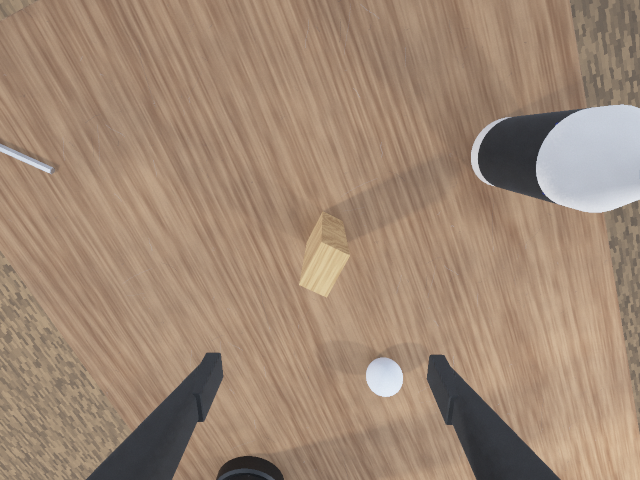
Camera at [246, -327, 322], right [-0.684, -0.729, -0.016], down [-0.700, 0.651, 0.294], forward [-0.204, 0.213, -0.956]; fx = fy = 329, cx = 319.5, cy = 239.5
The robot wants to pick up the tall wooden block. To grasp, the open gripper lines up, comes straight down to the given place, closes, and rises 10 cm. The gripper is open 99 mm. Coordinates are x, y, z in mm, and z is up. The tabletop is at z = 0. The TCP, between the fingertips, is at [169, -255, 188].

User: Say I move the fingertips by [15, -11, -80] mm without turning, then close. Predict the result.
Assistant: The fingers miss it, and close on air.

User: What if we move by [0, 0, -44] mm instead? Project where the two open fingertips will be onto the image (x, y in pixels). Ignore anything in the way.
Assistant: [243, 318] and [406, 319]
